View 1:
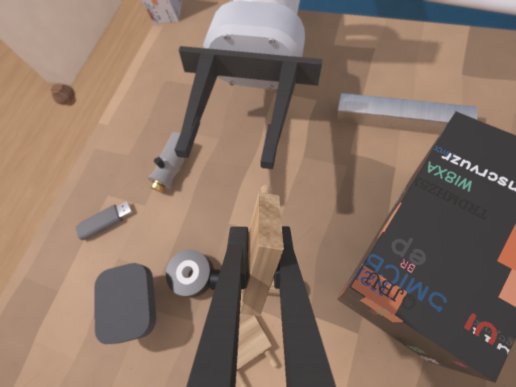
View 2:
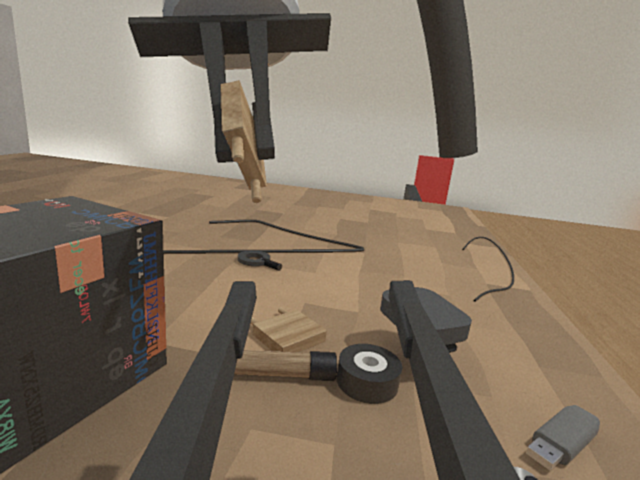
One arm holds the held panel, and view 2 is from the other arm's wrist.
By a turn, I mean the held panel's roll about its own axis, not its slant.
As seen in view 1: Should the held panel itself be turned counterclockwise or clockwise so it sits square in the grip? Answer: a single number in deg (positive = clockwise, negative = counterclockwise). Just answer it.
-13
